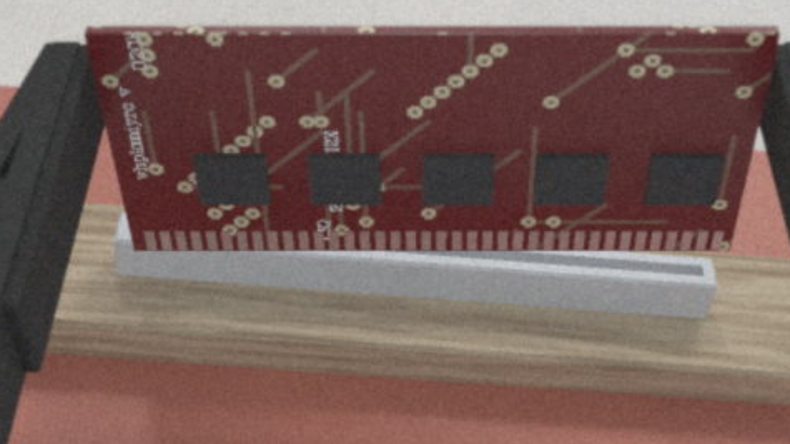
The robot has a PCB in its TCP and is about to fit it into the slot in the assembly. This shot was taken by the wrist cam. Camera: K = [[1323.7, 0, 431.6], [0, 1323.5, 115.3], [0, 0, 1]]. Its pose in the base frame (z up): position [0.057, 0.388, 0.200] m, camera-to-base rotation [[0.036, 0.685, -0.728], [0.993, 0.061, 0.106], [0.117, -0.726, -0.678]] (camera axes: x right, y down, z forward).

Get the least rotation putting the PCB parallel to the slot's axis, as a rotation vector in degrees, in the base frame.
[-7, 0, 0]

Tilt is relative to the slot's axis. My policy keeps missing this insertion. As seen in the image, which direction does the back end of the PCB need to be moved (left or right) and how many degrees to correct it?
Right, 6.7 degrees

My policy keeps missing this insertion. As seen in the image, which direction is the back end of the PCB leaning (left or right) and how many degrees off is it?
Left, 6.7 degrees

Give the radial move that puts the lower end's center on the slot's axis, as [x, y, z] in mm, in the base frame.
[-3.7, -0.7, 0.0]

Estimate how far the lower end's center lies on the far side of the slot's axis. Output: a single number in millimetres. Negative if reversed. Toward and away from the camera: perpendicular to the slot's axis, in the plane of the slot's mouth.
-3.6

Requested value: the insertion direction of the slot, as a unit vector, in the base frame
[0.00, 0.00, -1.00]
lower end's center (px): (432, 247)
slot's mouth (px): (421, 249)
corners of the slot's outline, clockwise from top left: (142, 221), (692, 264), (694, 275), (139, 232)
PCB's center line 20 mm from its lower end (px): (432, 138)
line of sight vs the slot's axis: 41.6 degrees
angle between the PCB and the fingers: 90.0 degrees
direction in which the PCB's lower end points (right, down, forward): [0.00, 0.73, 0.68]
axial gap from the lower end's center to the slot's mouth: 4.7 mm
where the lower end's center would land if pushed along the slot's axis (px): (428, 270)
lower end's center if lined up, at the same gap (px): (425, 225)
